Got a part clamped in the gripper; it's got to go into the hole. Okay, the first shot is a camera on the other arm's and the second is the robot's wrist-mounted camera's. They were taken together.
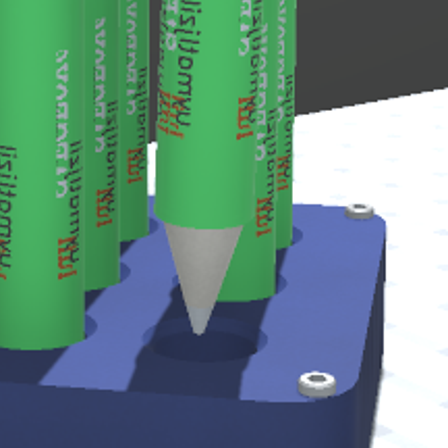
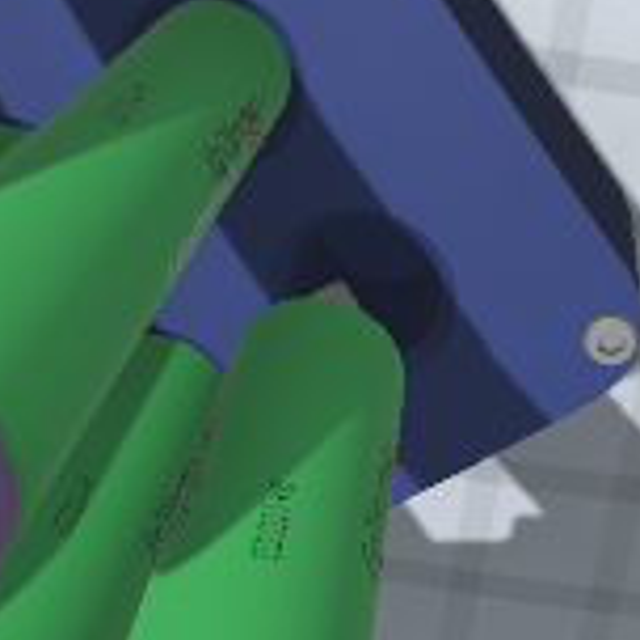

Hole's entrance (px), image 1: (204, 338)
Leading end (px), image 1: (198, 332)
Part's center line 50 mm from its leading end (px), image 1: (212, 15)
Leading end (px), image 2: (338, 288)
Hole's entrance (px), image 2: (361, 297)
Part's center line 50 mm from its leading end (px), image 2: (272, 565)
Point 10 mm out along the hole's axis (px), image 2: (348, 339)
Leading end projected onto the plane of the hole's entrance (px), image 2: (339, 287)
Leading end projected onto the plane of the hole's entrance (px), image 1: (198, 333)

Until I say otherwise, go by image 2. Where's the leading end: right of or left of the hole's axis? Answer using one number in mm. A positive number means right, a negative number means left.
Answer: -2.4

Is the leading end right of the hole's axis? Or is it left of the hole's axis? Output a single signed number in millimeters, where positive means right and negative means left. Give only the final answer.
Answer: -2.4

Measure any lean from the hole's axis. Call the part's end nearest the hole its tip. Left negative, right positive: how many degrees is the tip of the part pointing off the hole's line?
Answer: -2°

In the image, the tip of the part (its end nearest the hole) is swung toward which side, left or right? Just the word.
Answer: left

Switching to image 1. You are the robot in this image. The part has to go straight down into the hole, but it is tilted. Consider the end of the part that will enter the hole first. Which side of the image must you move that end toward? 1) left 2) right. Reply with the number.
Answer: 2

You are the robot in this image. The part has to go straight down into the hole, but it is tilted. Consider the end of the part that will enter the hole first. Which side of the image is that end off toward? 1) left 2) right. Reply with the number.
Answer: 1

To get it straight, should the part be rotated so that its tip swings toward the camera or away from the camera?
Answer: Toward the camera
